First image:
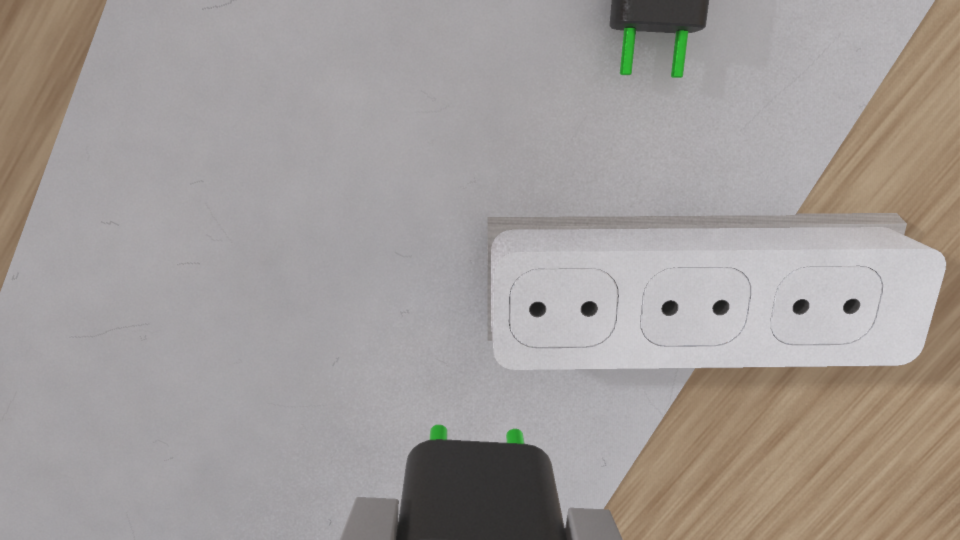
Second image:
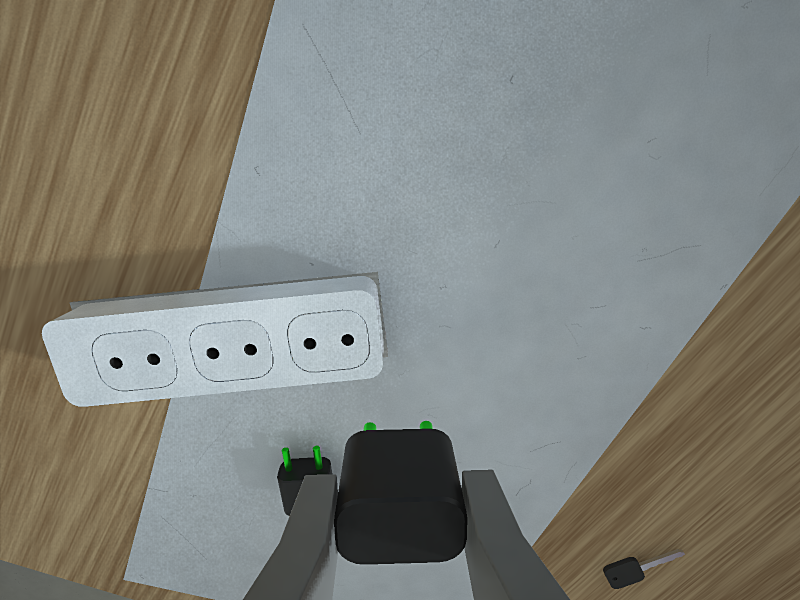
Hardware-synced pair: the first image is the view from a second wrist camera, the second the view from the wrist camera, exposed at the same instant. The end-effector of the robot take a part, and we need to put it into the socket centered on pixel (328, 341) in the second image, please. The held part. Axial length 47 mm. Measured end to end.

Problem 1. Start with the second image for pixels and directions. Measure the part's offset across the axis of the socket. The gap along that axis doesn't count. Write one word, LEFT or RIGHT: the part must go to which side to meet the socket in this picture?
LEFT

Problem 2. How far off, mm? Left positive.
-32.6 mm

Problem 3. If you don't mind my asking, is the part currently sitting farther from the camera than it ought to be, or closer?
closer

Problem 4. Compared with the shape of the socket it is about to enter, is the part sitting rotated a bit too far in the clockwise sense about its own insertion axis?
Yes
